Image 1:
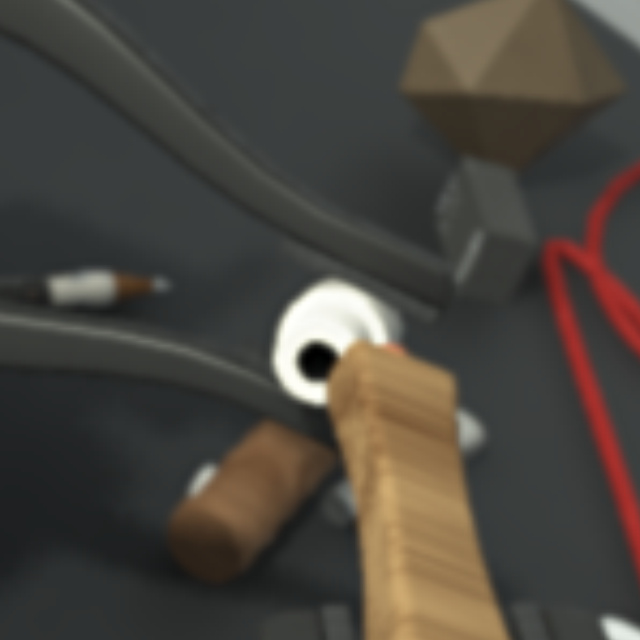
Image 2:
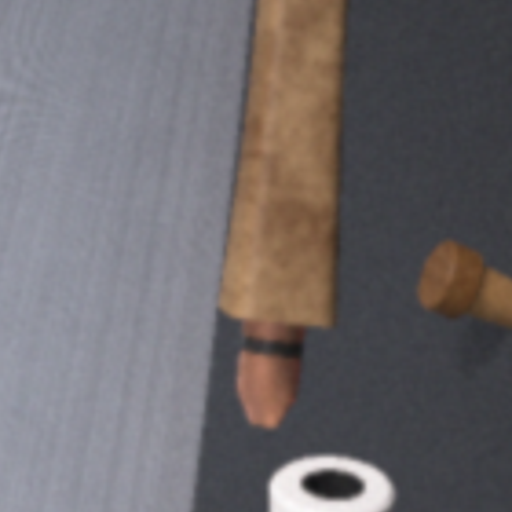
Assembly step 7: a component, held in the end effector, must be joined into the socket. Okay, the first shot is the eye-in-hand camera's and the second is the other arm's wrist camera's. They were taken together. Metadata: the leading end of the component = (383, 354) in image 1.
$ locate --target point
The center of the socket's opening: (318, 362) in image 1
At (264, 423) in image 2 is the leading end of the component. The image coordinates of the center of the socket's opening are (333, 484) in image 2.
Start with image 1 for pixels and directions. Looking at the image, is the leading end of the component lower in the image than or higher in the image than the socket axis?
Higher

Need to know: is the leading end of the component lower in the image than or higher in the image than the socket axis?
Higher

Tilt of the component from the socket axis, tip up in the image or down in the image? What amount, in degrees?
12 deg up

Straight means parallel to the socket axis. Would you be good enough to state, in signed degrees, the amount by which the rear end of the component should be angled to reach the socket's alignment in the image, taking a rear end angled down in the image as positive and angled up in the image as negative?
-12°

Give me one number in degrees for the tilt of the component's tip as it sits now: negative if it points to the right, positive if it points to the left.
+13°

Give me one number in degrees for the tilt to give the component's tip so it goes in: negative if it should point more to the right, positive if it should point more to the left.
-13°

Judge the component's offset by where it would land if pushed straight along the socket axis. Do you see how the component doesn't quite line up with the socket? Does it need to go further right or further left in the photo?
It needs to go further left.

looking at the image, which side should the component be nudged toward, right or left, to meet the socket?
left
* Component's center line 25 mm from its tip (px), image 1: (404, 464)
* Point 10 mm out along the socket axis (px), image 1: (301, 381)
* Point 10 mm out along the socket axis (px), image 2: (339, 368)
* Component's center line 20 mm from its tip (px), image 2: (287, 178)
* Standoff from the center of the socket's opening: 2.4 mm
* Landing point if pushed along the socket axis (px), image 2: (264, 449)
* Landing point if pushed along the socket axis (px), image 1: (386, 350)

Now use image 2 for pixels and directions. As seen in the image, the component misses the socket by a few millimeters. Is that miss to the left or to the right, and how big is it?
To the left, 5.7 mm

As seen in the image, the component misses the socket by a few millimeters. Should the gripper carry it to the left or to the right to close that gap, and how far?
To the right, 5.7 mm
